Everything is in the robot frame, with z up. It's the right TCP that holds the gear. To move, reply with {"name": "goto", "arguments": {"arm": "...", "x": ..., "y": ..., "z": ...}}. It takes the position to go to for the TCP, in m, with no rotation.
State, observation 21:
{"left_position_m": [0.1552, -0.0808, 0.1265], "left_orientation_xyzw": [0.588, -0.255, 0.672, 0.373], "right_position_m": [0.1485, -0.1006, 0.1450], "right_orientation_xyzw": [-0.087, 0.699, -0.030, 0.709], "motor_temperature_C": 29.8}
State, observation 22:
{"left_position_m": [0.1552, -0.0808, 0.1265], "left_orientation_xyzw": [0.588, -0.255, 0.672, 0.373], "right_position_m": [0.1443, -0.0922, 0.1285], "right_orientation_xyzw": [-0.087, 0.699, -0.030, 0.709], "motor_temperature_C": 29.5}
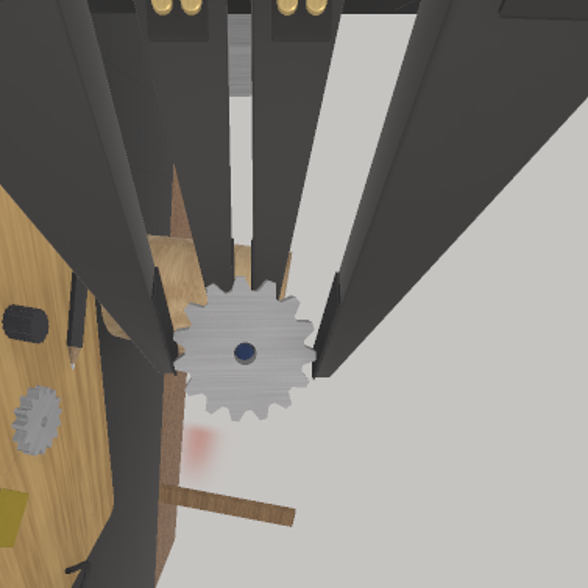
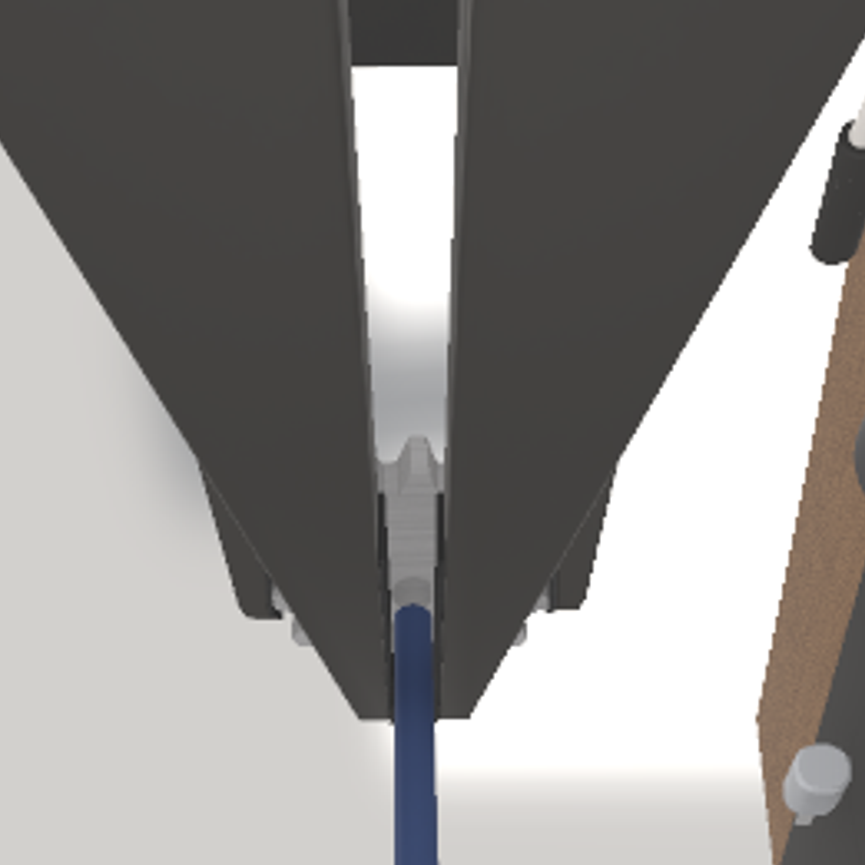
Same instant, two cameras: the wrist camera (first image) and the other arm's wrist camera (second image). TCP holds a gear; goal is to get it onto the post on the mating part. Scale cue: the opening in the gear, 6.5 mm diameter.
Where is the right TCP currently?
[0.1443, -0.0922, 0.1285]
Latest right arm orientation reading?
[-0.087, 0.699, -0.030, 0.709]
